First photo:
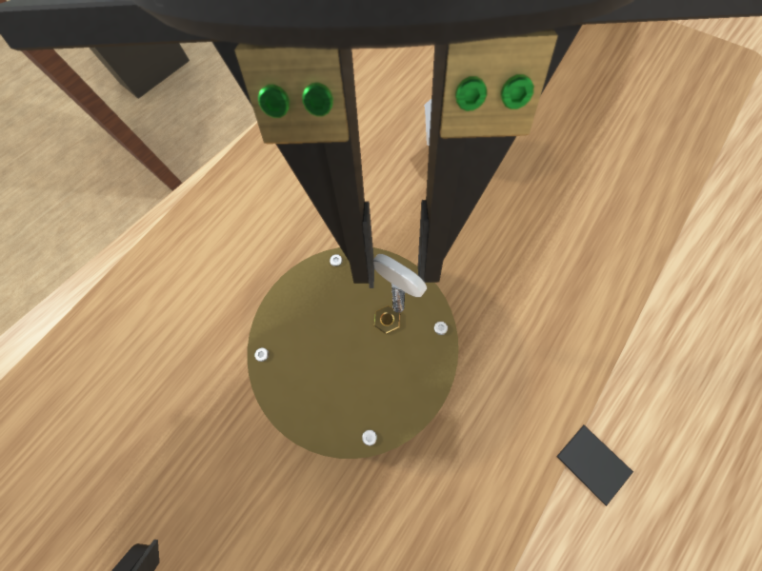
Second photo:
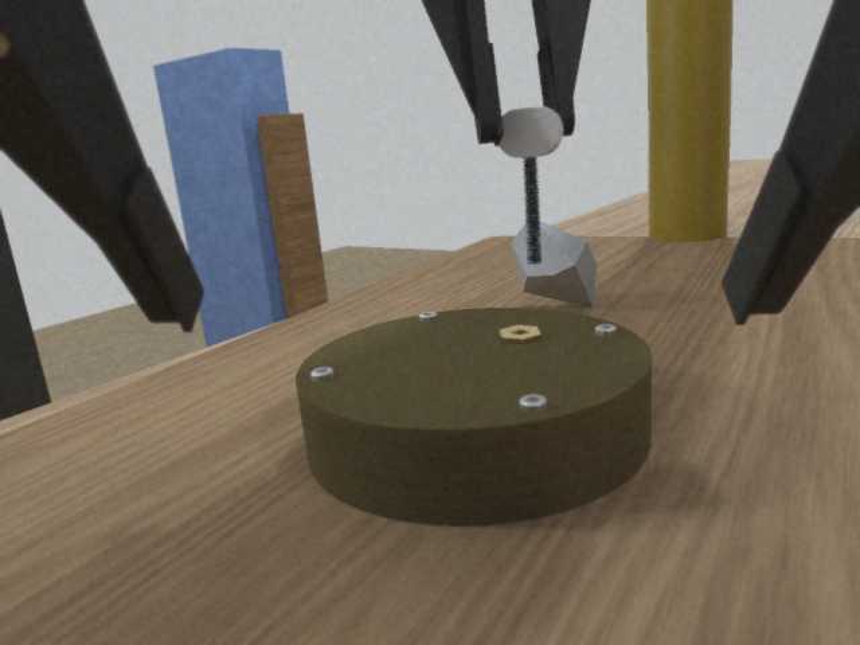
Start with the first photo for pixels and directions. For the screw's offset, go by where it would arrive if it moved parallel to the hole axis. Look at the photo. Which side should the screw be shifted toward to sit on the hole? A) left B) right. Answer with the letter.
A
